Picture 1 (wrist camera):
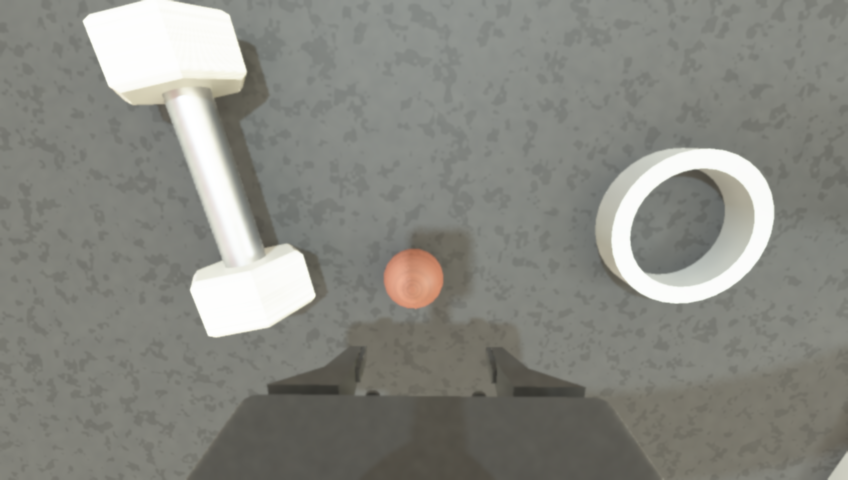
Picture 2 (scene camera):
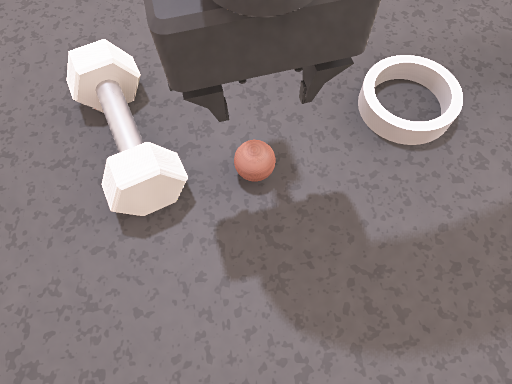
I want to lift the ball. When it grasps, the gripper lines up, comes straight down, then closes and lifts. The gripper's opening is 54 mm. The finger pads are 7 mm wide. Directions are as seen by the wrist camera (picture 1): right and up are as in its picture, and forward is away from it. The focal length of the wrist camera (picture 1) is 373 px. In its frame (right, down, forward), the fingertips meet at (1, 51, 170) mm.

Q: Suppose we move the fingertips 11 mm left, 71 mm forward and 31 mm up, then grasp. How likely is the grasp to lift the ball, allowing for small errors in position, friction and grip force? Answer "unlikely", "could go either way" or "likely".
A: likely

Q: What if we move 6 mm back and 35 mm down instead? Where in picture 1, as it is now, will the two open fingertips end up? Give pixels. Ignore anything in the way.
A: (364, 434) and (487, 435)

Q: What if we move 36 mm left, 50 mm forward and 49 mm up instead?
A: (319, 243) and (411, 244)

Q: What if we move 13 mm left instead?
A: (338, 352) and (457, 353)

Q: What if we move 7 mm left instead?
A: (351, 352) and (470, 353)

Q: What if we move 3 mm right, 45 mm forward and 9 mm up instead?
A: (384, 313) and (478, 314)

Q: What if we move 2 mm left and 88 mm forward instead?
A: (383, 313) and (461, 314)

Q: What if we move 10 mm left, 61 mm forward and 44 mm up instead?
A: (366, 252) and (453, 252)
